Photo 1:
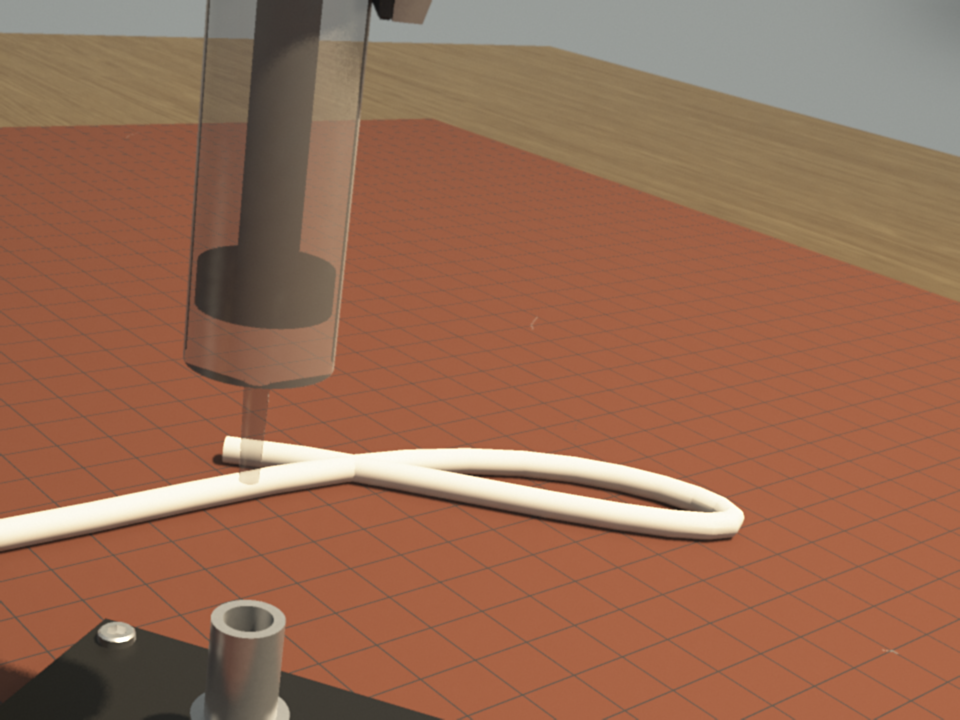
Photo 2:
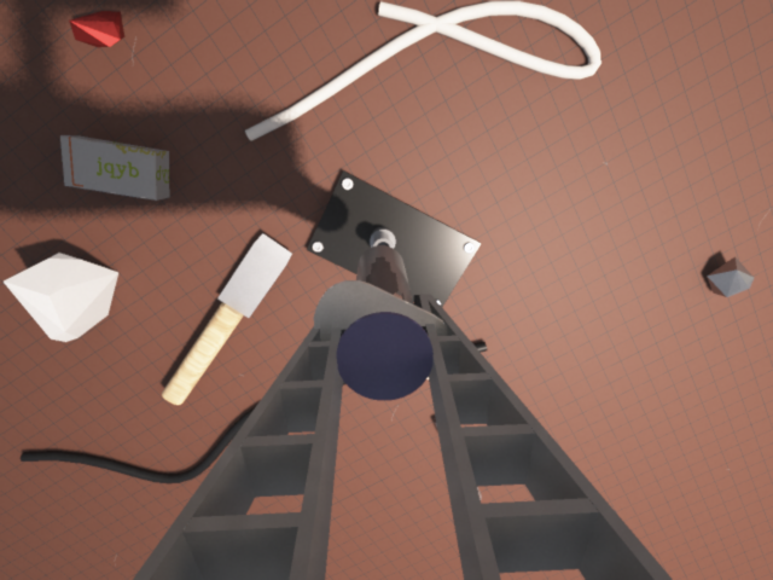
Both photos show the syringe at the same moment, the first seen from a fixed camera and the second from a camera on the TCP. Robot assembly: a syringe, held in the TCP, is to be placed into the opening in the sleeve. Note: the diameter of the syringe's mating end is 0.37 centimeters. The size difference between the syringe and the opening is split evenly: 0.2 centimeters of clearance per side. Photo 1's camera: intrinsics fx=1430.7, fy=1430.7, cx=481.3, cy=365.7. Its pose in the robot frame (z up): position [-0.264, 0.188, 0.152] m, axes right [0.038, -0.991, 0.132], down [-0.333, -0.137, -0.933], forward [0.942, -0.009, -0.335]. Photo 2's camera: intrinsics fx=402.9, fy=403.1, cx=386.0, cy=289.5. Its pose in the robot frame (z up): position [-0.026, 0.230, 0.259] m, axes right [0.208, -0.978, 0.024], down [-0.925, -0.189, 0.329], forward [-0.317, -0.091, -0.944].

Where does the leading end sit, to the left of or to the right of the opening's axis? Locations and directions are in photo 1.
left

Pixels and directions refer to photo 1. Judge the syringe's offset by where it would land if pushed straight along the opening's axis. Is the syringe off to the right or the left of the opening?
It's off to the left.

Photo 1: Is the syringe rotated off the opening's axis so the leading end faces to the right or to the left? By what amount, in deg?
0.0 degrees

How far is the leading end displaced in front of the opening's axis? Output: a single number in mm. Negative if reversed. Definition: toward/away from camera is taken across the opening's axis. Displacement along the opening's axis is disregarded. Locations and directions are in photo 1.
-0.5

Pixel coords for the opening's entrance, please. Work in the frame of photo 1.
x=248, y=618

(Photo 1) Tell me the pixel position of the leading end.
x=248, y=480

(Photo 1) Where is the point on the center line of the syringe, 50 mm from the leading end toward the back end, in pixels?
x=277, y=140

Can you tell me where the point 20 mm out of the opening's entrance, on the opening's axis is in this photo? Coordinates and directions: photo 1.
x=259, y=498

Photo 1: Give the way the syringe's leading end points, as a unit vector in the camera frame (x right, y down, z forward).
[-0.13, 0.93, 0.34]

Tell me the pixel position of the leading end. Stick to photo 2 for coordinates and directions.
x=380, y=257

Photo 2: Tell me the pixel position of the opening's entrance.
x=383, y=248

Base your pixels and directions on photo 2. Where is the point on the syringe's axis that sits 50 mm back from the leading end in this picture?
x=382, y=290

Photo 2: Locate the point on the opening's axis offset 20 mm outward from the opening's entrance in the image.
x=383, y=257

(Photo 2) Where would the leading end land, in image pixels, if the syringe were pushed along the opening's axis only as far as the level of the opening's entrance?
x=380, y=247

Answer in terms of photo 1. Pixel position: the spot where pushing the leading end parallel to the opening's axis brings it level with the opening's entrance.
x=237, y=616
